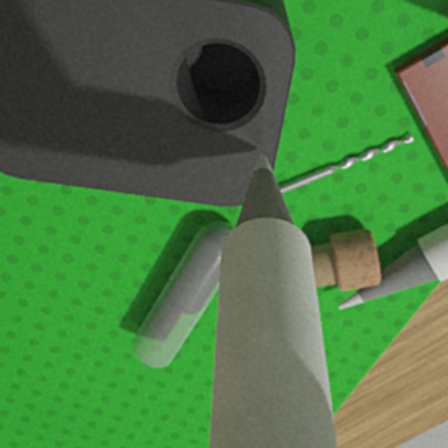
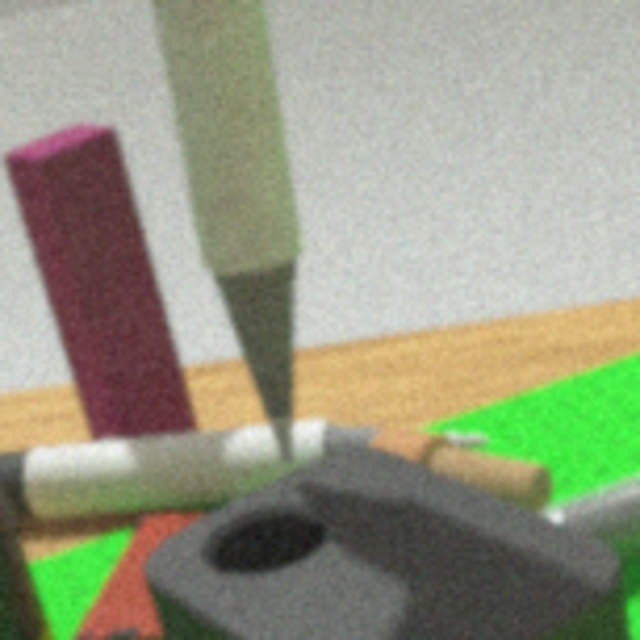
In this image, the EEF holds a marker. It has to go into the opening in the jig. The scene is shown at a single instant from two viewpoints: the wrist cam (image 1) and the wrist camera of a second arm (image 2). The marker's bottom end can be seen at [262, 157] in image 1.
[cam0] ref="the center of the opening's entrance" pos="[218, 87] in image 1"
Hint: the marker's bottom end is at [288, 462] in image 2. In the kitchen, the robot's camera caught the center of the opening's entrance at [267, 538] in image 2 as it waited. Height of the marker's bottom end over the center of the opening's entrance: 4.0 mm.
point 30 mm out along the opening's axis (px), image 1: [211, 134]
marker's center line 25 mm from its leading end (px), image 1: [264, 214]
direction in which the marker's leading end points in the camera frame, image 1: [-0.02, -0.57, 0.82]
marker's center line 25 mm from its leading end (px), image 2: [265, 332]
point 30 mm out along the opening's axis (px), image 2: [226, 383]
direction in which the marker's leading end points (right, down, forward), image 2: [0.12, 0.89, 0.44]
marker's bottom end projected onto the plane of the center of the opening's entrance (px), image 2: [292, 481]
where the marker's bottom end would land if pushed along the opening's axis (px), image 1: [262, 150]
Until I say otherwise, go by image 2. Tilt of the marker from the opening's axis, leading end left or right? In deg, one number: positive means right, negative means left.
-4
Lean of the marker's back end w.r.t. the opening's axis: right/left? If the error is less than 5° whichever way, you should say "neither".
neither
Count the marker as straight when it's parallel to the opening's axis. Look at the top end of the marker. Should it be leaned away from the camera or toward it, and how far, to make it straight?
Toward the camera, 3 degrees
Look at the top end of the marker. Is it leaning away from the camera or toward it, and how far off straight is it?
Away from the camera, 3 degrees
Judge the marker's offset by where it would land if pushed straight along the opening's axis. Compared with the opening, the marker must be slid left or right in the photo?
Left
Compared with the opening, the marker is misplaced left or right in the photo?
Right
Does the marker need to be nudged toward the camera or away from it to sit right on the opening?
Toward it
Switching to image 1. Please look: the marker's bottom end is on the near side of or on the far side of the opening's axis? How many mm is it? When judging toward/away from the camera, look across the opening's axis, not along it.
far side, 16.3 mm
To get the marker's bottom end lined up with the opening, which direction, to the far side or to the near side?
near side
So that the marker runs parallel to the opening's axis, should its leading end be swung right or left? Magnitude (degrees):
0°
